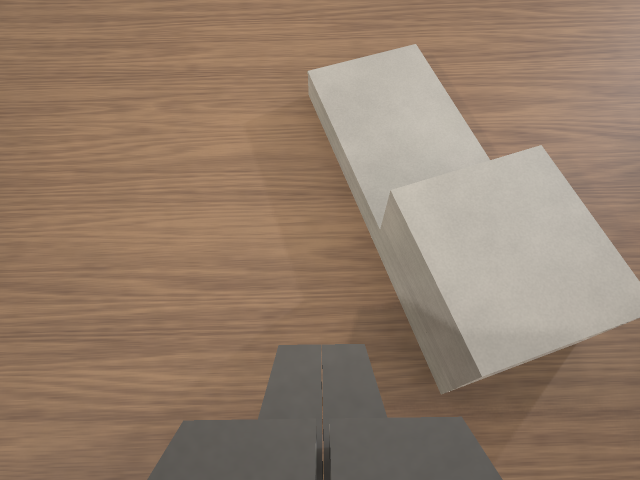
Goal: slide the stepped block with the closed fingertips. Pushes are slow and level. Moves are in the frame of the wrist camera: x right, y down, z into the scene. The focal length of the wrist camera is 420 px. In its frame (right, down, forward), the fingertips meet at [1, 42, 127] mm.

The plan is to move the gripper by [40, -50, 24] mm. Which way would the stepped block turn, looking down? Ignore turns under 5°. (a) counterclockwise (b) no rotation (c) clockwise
b

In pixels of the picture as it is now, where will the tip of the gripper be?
[433, 217]

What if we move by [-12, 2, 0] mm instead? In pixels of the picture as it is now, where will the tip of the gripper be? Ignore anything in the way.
[280, 383]

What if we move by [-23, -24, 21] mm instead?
[255, 290]
